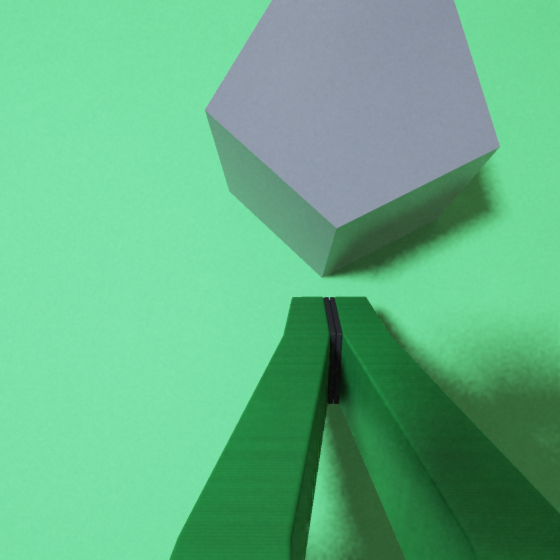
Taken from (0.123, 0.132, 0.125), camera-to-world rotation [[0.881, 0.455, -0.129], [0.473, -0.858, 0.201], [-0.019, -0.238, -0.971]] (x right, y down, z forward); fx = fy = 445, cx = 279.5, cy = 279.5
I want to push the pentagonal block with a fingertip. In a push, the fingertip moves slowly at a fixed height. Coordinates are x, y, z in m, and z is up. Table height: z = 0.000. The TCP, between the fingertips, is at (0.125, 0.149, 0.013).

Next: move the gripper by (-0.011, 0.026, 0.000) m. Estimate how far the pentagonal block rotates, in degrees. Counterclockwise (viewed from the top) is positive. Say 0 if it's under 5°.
0

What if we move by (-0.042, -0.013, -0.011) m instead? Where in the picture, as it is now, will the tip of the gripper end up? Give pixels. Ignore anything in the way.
(170, 304)
